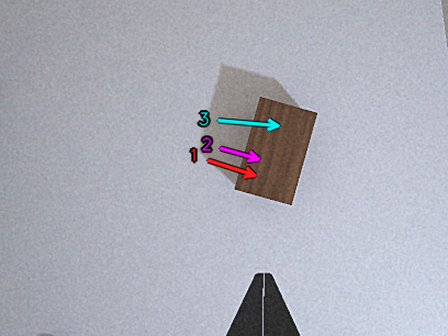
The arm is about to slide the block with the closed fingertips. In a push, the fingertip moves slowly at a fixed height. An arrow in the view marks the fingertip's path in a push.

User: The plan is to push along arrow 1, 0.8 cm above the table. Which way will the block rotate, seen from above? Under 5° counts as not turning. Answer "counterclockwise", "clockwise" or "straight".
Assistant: counterclockwise
